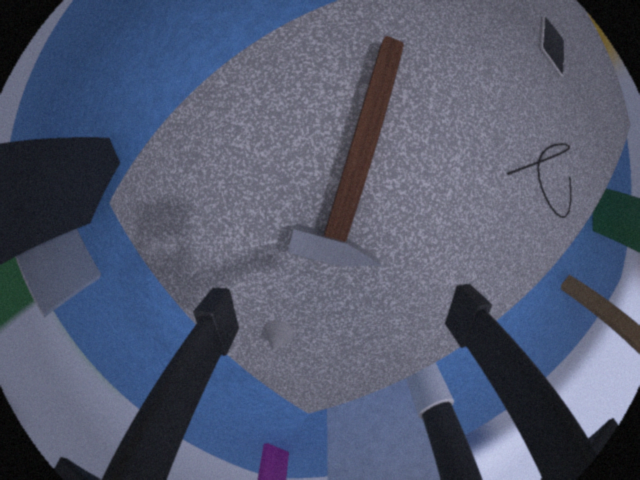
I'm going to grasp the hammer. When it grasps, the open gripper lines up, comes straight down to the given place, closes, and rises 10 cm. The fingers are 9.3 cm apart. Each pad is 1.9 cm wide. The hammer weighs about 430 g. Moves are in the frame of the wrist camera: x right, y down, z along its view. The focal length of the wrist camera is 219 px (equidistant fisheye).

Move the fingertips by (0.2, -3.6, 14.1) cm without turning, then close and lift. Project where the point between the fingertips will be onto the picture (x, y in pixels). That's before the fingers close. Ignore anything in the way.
(332, 233)

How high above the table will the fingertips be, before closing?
1.2 cm

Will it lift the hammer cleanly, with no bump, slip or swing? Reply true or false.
true

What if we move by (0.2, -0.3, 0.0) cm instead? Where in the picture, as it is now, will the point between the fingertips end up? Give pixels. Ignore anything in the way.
(352, 306)

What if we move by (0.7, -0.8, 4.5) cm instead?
(350, 276)

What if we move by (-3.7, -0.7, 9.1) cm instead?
(287, 268)

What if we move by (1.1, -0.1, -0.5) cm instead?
(378, 314)

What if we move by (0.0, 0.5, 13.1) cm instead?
(331, 275)

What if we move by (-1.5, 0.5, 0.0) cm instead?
(310, 324)

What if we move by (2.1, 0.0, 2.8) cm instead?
(380, 295)

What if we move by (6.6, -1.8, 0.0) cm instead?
(483, 264)
